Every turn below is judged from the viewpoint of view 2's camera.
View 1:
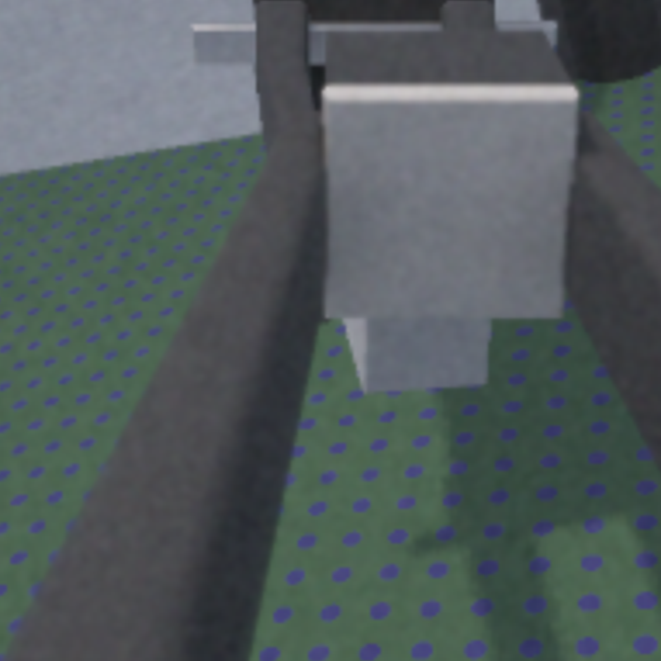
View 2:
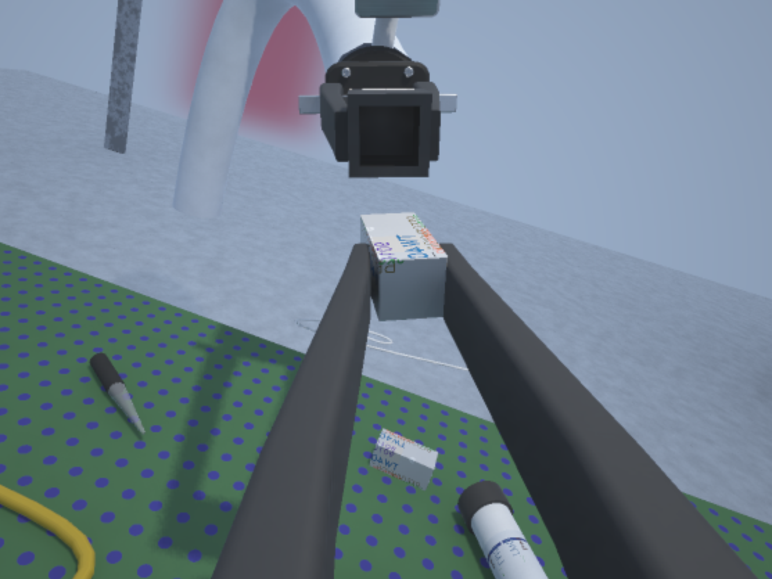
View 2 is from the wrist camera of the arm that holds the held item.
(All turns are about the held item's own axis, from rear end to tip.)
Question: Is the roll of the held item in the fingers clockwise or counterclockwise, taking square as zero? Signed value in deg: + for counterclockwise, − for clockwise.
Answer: 0
